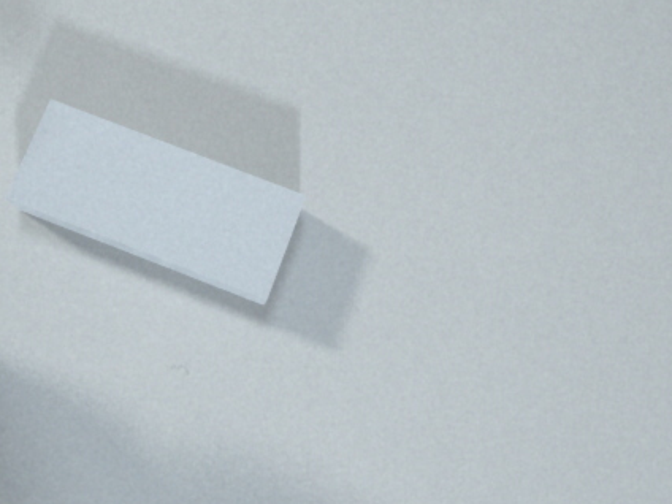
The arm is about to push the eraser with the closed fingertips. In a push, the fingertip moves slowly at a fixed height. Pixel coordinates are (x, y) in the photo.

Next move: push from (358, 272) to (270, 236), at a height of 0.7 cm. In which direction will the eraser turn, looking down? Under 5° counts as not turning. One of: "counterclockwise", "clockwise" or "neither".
neither
